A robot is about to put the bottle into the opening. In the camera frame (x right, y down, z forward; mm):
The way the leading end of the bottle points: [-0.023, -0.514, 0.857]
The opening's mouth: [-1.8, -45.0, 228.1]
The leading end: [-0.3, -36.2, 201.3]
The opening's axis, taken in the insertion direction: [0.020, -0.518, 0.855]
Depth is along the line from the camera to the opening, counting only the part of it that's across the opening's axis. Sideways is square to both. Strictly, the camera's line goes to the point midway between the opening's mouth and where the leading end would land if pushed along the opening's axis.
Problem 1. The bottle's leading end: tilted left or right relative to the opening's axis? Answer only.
Left
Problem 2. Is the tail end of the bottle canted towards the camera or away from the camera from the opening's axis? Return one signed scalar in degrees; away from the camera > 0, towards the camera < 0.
0
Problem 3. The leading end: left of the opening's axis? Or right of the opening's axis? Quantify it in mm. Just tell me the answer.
Right, 1.6 mm
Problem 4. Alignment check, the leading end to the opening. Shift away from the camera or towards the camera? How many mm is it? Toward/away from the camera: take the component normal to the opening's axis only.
Away, 6.4 mm
